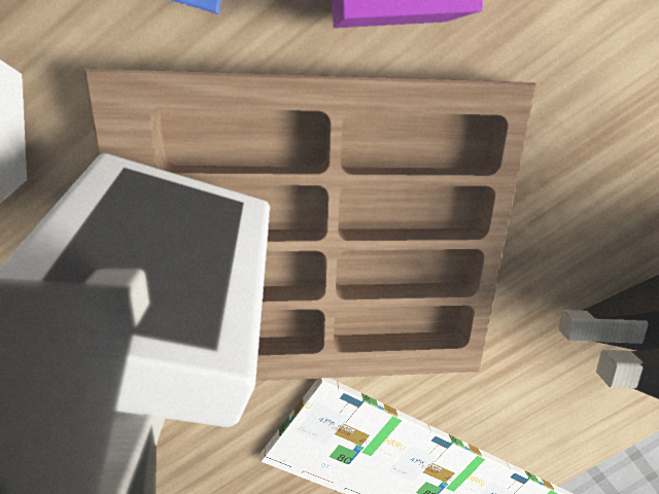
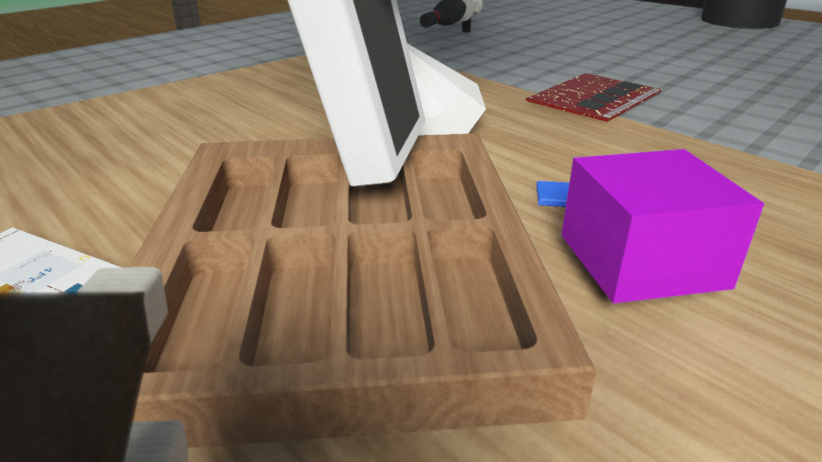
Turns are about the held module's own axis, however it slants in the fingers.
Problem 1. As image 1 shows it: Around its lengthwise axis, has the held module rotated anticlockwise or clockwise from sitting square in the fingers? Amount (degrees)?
Clockwise, 19°
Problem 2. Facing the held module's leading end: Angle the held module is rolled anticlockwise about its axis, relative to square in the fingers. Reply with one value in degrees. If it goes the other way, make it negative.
19
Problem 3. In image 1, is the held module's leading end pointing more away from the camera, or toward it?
Away
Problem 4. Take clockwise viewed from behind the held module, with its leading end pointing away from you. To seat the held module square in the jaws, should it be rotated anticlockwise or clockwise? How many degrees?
Anticlockwise, 19°
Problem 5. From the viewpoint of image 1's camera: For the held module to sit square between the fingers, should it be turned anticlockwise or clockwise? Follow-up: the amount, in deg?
Anticlockwise, 19°
